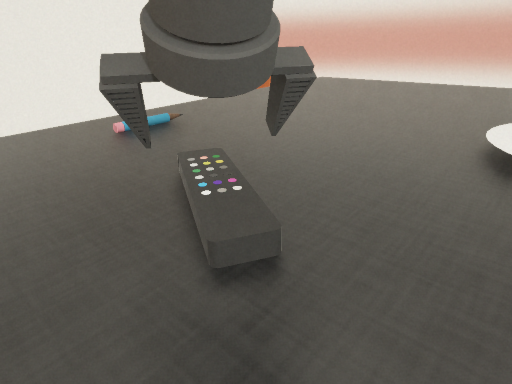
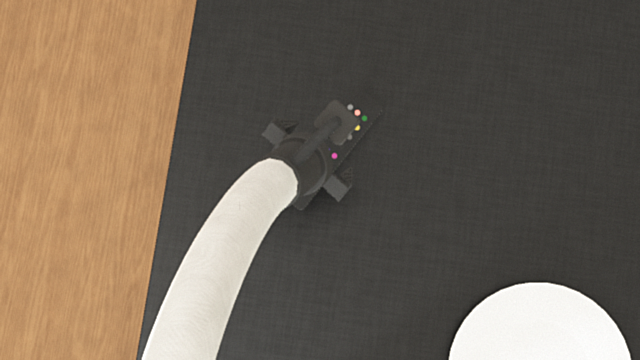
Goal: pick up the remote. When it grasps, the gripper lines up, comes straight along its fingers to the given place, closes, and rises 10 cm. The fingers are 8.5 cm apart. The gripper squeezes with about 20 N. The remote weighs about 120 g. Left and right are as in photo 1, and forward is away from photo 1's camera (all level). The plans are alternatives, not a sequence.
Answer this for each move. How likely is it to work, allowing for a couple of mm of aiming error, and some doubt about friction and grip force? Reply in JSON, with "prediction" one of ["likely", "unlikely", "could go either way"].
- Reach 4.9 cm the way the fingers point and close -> {"prediction": "likely"}
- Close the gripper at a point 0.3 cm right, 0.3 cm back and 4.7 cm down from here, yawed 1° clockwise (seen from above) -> {"prediction": "likely"}
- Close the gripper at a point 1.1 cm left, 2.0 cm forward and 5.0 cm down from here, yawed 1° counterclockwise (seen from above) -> {"prediction": "likely"}
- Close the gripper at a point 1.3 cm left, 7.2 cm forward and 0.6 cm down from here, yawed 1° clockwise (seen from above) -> {"prediction": "unlikely"}
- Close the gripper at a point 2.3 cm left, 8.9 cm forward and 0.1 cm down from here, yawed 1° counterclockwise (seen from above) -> {"prediction": "unlikely"}
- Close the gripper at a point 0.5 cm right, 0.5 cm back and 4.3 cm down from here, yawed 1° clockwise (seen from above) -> {"prediction": "likely"}
